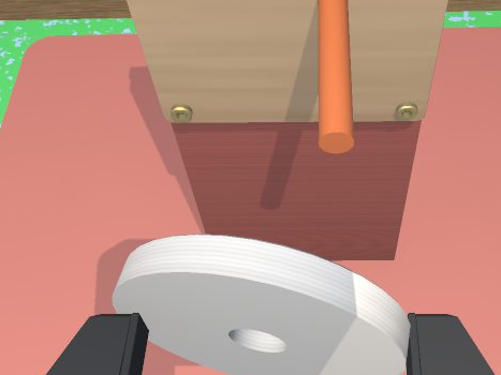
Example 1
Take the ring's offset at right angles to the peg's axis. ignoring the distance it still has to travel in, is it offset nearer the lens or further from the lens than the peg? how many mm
nearer the lens, 13.7 mm
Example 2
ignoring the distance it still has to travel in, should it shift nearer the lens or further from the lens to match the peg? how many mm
further from the lens, 13.7 mm
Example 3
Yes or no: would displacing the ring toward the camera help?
No
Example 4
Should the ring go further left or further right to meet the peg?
right
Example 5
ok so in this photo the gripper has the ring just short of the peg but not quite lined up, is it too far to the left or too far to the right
too far to the left
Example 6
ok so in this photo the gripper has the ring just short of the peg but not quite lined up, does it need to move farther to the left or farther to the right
farther to the right
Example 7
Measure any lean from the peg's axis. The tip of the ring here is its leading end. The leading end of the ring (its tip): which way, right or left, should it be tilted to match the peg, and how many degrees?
Left, 12°
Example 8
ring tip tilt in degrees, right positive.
12
